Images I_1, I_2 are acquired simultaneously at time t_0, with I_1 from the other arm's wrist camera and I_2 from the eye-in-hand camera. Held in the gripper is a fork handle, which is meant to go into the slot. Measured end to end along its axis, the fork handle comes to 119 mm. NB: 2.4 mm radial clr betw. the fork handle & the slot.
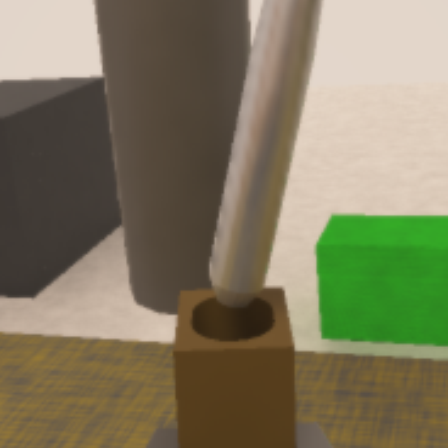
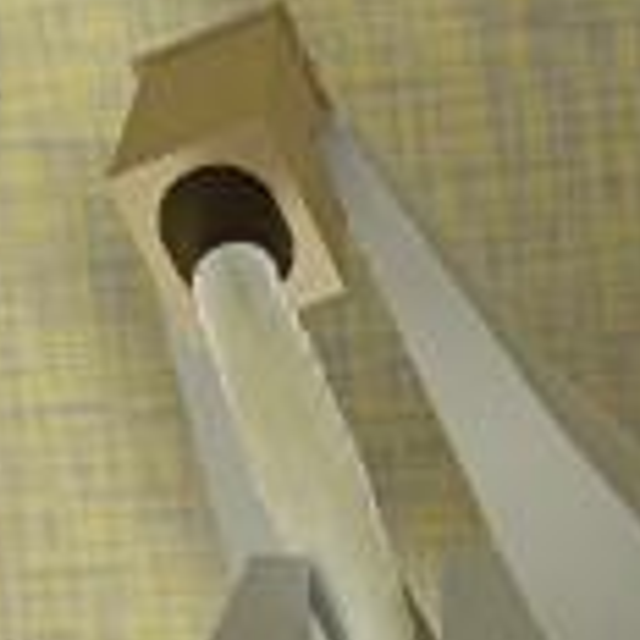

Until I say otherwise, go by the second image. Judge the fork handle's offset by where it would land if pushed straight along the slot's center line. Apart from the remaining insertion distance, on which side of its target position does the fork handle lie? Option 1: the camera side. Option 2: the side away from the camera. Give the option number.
2
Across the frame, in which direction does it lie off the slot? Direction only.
right
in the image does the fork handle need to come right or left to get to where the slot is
left
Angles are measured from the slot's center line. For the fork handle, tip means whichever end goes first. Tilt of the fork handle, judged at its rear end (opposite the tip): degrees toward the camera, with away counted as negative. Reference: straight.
4°
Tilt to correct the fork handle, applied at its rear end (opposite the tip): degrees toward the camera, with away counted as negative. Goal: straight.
-4°
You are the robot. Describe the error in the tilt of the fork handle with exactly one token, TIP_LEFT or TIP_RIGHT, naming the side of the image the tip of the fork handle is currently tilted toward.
TIP_LEFT
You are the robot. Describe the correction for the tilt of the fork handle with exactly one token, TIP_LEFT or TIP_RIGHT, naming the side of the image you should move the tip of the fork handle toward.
TIP_RIGHT
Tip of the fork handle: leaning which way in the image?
Left
